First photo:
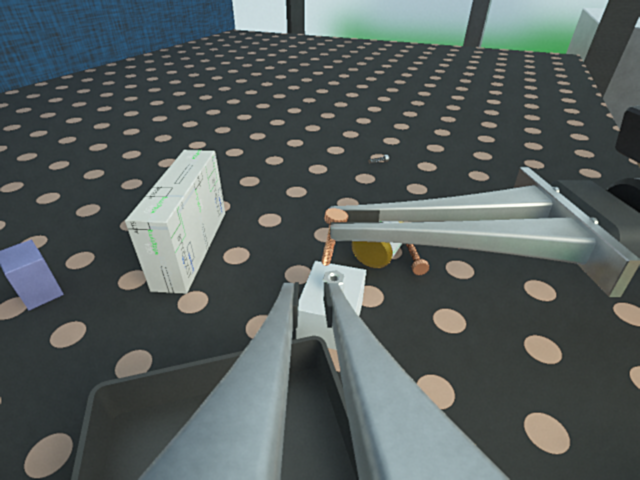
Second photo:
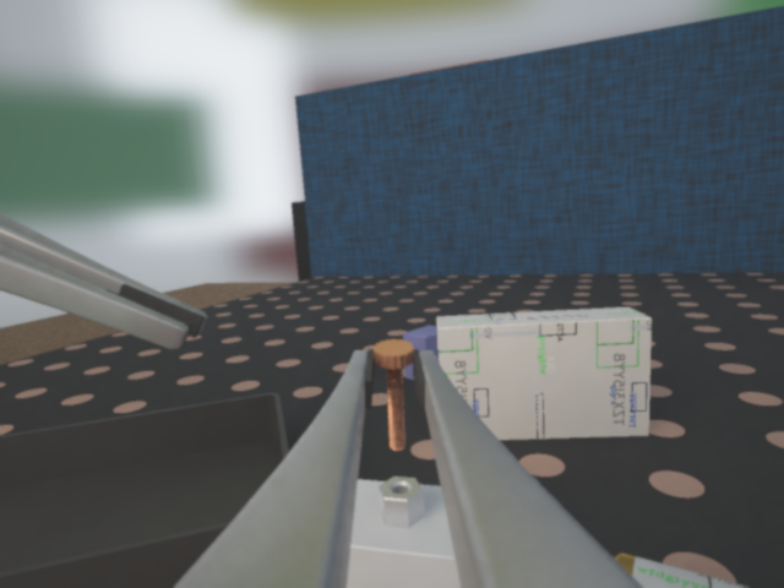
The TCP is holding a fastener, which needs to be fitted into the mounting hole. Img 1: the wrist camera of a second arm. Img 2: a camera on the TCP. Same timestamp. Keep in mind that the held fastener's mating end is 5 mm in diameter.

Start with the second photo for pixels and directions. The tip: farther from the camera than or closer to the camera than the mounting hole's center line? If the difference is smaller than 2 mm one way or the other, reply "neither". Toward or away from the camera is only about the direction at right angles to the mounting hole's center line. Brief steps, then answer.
The second photo: tip at (397,446), mounting hole at (400,487)
The first photo: tip at (325,263), mounting hole at (334,277)
Let g be the gap along the axis, d the offset away from the second photo's camera, and s the offset to the right in the second photo
s ≈ 0.0 mm
In the second photo it looks 12.2 mm out along the axis: 0.85 g + 0.52 d = 12.2
In the first photo it looks -5.3 mm across the axis (right is positive): -1.0 d - 0.09 s = -5.3
Solving: g = 11.1 mm, d = 5.3 mm
Final answer: Farther
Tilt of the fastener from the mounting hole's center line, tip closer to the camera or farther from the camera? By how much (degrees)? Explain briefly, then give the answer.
If it were straight, the fastener would be seen about 63° from end-on
It's seen about 54° from end-on
Its top leans 63 - 54 = 9° closer to the camera, so its tip points farther from the camera
Final answer: 9 degrees farther
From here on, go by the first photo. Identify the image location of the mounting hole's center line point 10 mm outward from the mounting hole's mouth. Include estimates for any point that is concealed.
(334,264)
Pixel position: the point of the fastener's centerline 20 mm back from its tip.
(331,235)
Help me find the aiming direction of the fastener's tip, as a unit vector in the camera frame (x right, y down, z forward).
[-0.15, 0.80, 0.58]
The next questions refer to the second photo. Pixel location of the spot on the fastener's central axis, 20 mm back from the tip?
(395,390)
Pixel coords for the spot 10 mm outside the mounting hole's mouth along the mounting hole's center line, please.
(398,457)
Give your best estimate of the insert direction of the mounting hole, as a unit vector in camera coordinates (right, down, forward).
[0.07, 0.98, 0.17]
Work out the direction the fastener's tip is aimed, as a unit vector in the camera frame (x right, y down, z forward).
[0.04, 0.95, 0.32]
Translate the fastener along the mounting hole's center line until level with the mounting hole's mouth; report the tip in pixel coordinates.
(399,478)
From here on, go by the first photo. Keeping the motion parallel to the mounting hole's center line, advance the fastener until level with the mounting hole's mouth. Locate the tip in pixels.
(325,277)
